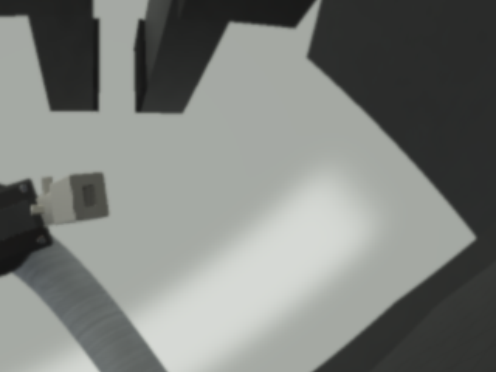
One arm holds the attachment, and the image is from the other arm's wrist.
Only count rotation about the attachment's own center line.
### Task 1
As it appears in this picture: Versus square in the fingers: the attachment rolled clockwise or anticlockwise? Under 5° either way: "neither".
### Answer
clockwise
